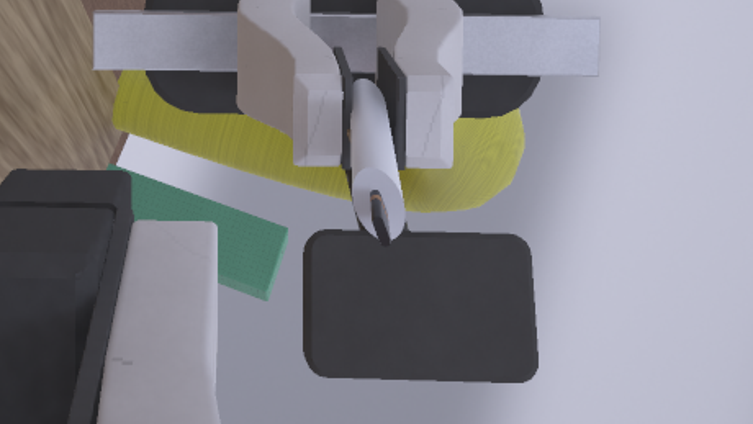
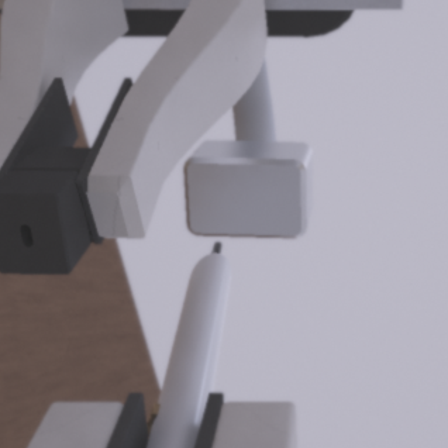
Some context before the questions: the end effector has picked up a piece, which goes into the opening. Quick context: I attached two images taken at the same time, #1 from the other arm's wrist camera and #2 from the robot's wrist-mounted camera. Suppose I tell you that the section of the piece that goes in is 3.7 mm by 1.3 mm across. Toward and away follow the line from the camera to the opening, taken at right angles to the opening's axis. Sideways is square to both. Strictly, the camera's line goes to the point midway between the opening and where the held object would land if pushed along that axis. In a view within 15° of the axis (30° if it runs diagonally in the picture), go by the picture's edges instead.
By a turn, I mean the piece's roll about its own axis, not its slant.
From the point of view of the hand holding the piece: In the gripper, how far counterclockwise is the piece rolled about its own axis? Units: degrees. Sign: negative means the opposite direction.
-21

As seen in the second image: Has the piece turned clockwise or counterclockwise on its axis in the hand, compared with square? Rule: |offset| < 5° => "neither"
Clockwise

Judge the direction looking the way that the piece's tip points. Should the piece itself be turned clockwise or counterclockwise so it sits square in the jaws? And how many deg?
21° counterclockwise

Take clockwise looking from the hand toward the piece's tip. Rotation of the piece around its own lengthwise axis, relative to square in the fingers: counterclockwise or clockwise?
Clockwise
